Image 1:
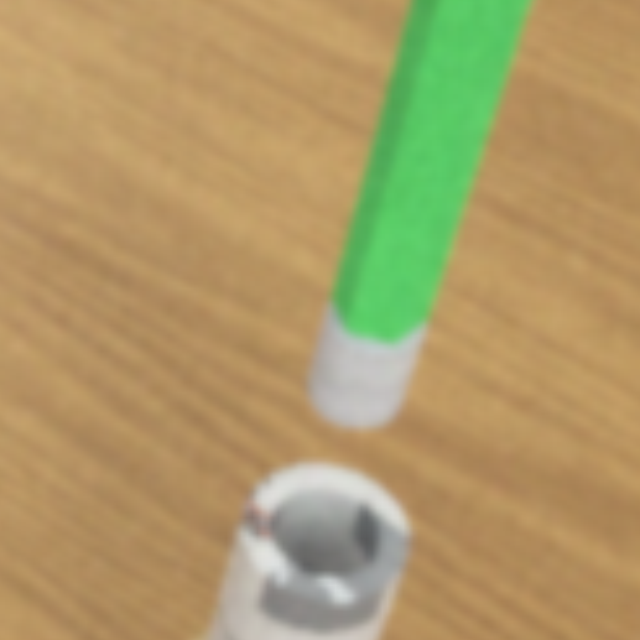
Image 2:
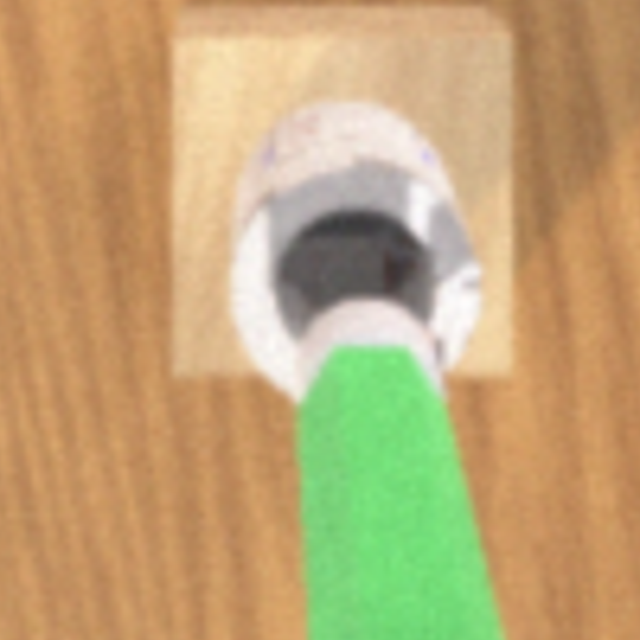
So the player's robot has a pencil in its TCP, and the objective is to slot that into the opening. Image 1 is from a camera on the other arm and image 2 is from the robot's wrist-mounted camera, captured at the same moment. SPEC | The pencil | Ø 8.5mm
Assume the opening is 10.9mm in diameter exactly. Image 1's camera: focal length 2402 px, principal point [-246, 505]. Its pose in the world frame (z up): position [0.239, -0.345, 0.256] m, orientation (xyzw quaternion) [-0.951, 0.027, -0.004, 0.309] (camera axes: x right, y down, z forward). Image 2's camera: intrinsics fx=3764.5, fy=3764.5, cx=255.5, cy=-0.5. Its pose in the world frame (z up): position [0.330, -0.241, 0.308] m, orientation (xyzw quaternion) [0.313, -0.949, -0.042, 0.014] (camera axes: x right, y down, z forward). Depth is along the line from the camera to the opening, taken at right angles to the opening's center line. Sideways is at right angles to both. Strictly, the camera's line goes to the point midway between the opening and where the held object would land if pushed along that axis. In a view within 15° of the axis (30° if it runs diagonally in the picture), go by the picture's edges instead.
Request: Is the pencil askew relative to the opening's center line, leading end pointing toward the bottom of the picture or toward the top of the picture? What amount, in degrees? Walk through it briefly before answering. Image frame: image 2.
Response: Leading end at [365, 367]
50 mm back along its center line: [395, 571]
If it were straight, that would be at [395, 565]
The difference has a component of 6.3 px toward the bottom of the picture
At about 20.92 px/mm, that's 6.3 / 20.92 = 0.3 mm
Its rear end leans asin(0.3 / 50) = 0° that way
=> 0°
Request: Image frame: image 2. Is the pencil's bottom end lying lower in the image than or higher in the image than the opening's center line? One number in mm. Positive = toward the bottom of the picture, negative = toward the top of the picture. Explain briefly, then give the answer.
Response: Leading end at [365, 367], opening at [356, 289]
Gap along the axis ≈ 19.5 mm
Pushed straight in, it lands at [356, 311]
Its miss has a component of 21.7 px toward the bottom of the picture
Scale that way ≈ 15.14 px/mm
Offset = 21.7 / 15.14 = 1.4 mm
=> +1.4
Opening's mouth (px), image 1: [324, 531]
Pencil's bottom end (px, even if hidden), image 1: [352, 397]
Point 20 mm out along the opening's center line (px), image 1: [365, 404]
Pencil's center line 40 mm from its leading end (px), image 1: [448, 74]
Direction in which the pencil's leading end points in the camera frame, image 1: [0.01, 0.59, 0.81]
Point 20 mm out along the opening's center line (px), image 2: [364, 345]
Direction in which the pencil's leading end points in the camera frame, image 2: [0.00, -0.10, 1.00]
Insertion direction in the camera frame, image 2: [0.00, -0.09, 1.00]
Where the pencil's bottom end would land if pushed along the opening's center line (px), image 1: [313, 522]
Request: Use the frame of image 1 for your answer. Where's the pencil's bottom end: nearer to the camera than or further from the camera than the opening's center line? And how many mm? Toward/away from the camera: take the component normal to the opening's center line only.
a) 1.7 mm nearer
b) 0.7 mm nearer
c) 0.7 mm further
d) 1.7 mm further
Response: c
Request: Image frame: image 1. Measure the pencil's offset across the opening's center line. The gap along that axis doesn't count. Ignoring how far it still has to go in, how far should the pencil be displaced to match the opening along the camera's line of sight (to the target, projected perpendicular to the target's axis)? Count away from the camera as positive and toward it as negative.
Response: -0.7 mm
